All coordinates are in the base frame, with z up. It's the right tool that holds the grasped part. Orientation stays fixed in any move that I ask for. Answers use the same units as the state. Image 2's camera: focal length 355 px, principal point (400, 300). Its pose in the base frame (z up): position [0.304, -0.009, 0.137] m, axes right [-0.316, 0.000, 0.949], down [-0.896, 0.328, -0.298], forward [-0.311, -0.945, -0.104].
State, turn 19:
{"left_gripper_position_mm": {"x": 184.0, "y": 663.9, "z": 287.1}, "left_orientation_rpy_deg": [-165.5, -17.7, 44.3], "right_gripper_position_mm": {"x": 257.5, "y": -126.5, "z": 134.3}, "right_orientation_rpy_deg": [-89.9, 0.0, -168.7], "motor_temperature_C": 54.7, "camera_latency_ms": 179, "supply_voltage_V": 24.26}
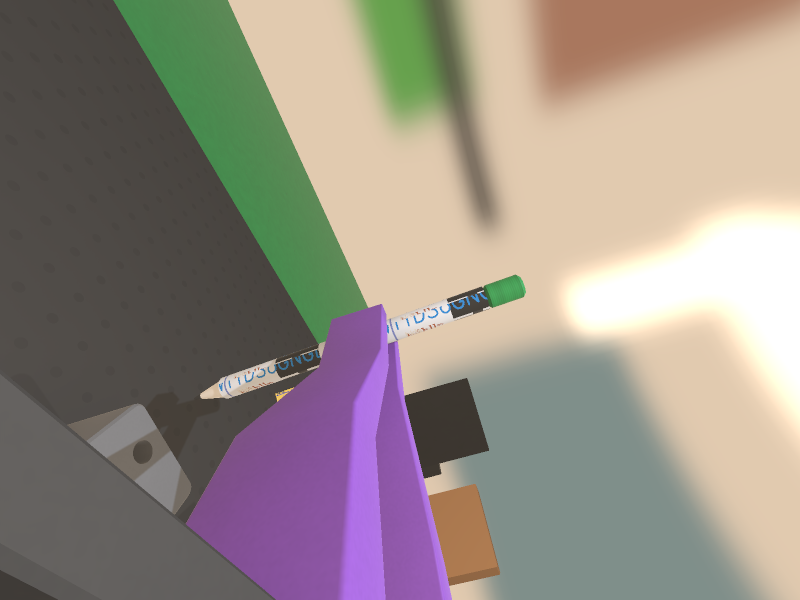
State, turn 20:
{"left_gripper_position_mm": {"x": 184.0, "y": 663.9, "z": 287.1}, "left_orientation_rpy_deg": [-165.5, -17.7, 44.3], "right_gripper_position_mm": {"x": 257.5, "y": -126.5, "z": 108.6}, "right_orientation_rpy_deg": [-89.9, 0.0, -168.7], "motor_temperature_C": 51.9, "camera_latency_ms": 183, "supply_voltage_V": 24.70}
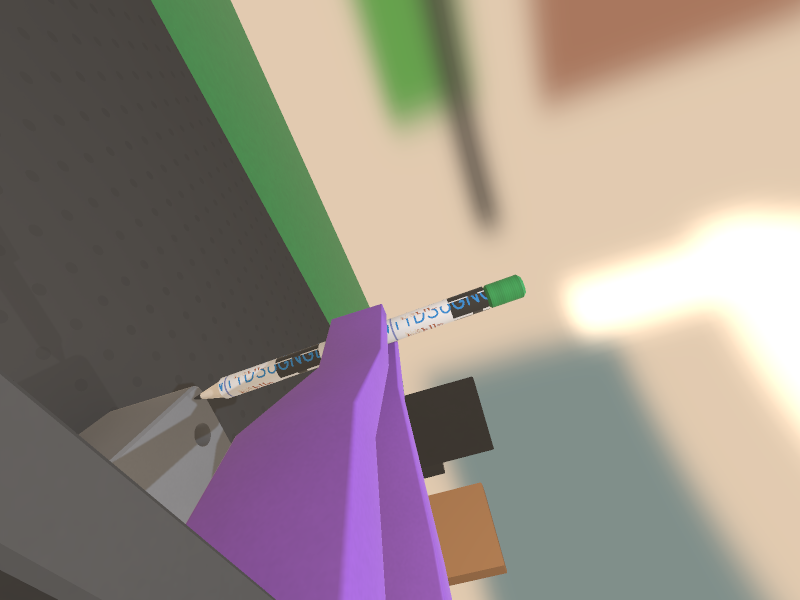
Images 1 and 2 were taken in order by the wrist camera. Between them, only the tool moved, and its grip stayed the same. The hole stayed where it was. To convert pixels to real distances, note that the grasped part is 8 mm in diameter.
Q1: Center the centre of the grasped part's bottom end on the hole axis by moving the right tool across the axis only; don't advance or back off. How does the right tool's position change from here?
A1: {"x": -13.2, "y": 4.1, "z": 0.0}

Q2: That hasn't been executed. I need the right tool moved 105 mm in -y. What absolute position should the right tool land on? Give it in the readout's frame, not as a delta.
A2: {"x": 257.5, "y": -231.5, "z": 108.6}
